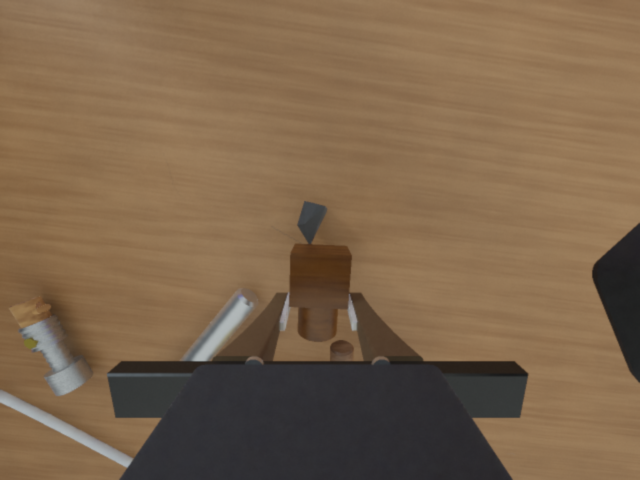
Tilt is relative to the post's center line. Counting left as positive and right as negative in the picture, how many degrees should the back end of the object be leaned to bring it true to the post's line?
3°

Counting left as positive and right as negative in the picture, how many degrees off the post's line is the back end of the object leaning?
-3°

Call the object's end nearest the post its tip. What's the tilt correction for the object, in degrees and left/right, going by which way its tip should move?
3° right

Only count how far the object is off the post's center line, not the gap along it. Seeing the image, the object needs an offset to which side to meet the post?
The right

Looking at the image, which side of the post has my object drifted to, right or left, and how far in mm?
Left, 12.9 mm

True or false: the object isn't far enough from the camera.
False

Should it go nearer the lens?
Yes

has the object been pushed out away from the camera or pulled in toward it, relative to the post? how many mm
pushed out away from the camera, 4.5 mm

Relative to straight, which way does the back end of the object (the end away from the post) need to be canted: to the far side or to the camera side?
Camera side

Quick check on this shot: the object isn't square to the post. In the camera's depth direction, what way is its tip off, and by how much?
Toward the camera, 2°

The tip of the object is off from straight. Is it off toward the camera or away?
toward
